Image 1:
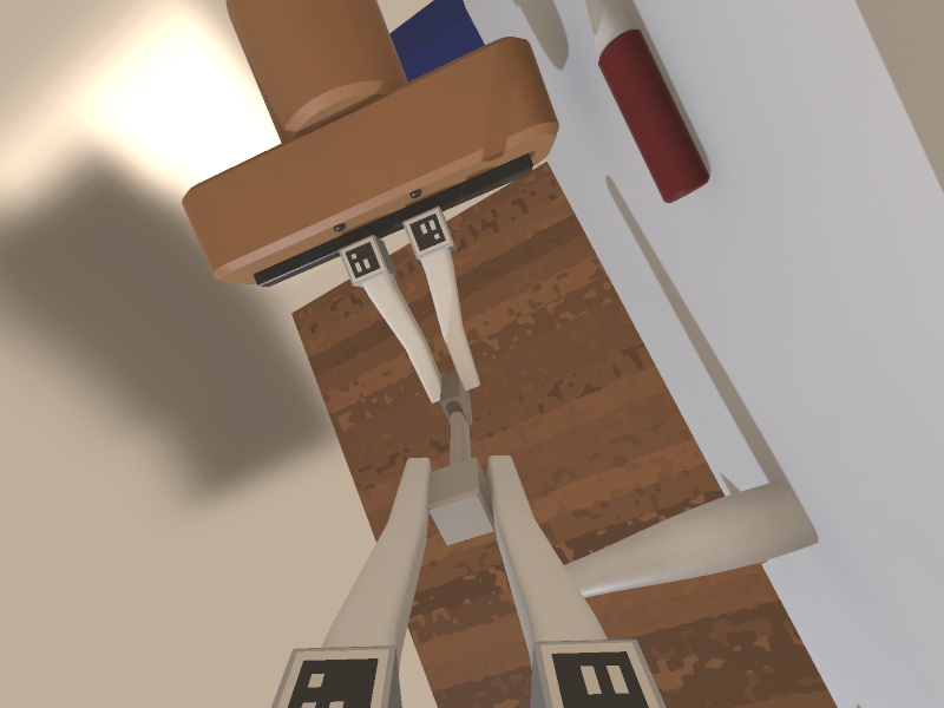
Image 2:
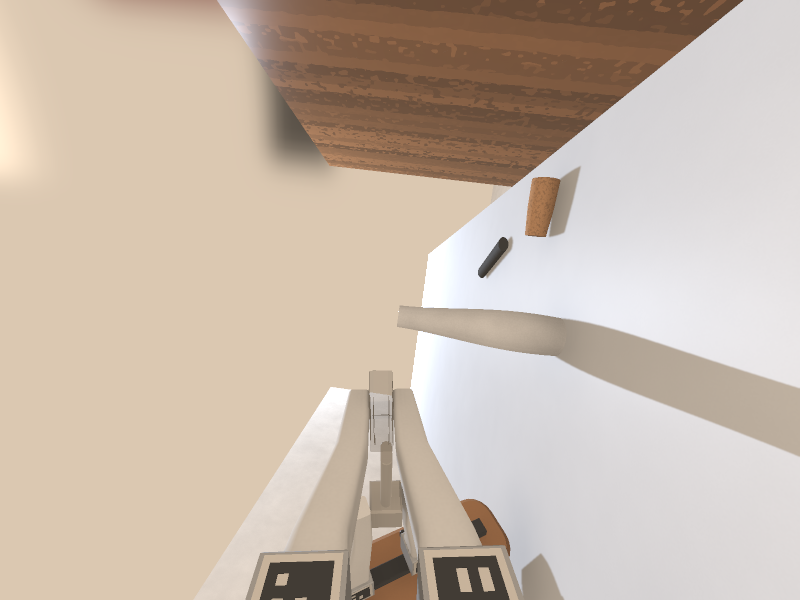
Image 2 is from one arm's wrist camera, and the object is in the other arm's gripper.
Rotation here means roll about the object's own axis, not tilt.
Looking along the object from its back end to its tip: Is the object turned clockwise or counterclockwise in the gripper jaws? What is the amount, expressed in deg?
20° counterclockwise
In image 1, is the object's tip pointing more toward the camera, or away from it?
away
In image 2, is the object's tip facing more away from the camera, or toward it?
toward
